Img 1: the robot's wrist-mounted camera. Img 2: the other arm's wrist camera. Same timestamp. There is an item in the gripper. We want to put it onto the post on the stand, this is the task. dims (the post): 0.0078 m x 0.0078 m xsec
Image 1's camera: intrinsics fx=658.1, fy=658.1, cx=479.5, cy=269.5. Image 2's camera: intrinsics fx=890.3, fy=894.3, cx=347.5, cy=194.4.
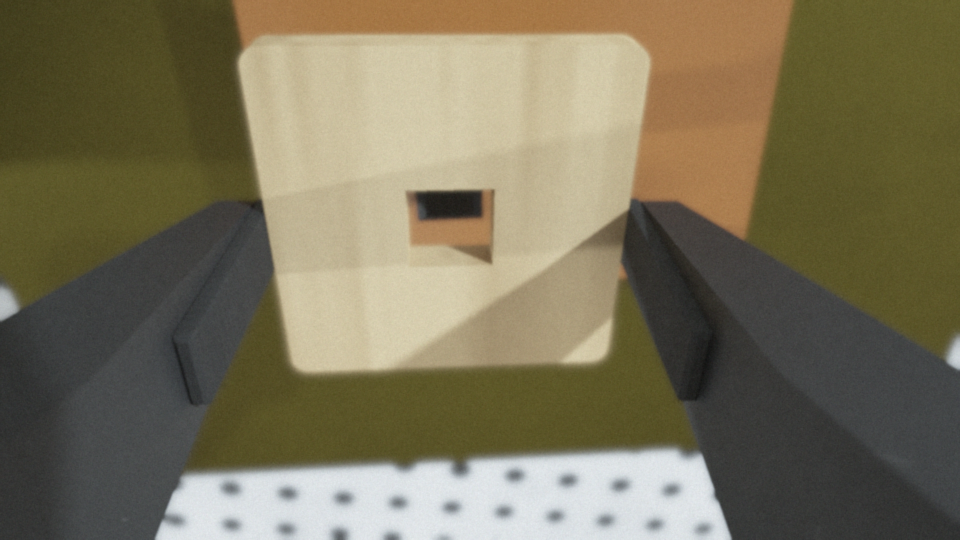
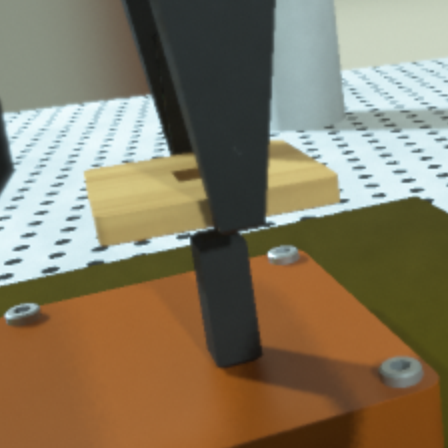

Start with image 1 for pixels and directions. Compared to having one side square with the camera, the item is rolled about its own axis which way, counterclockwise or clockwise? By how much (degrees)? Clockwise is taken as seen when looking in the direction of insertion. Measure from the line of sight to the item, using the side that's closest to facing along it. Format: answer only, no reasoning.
Clockwise, 3°

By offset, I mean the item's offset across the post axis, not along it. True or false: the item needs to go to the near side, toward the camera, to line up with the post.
False

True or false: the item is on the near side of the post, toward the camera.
True

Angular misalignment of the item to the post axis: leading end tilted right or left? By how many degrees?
Left, 2°

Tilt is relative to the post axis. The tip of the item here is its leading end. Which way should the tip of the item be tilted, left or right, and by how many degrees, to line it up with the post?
Right, 2 degrees

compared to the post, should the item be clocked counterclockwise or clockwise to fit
counterclockwise

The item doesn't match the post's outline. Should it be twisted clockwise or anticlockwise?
anticlockwise

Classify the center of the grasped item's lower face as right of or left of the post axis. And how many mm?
0.0 mm

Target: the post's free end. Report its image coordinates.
x=448, y=193

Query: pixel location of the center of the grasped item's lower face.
x=449, y=209

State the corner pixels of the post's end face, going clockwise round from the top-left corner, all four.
x=422, y=172, x=472, y=170, x=474, y=214, x=426, y=216

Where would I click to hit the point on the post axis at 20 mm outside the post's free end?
x=449, y=290

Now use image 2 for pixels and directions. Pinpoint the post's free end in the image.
x=216, y=232

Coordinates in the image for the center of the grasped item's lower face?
x=205, y=198

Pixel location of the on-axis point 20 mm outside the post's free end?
x=198, y=112

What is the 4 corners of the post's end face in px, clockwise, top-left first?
x=196, y=231, x=228, y=224, x=237, y=233, x=203, y=241

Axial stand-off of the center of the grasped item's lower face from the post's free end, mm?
6.0 mm

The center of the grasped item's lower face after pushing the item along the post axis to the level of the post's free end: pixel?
x=210, y=233

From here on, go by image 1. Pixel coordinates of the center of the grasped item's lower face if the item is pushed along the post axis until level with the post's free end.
x=449, y=186

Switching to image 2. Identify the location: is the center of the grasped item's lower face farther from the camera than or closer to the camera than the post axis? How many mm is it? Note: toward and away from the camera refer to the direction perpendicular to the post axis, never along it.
Closer, 0.1 mm
